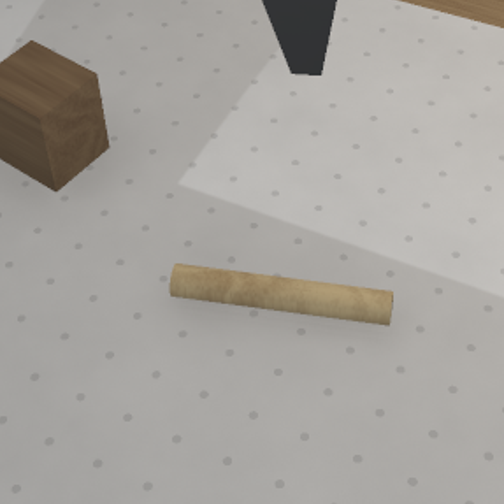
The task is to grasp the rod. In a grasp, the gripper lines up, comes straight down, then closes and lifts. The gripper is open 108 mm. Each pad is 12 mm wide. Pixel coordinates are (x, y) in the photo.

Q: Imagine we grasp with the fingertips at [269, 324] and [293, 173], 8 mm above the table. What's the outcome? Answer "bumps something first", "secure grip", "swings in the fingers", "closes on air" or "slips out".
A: secure grip
